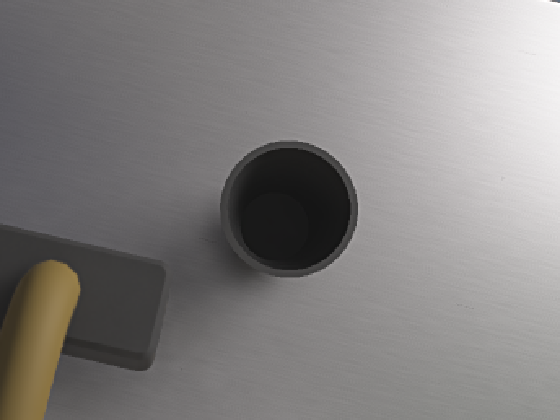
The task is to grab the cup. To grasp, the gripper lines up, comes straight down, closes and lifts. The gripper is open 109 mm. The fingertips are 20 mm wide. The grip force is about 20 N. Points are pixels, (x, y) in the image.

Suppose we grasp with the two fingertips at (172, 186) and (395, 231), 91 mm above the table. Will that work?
Yes
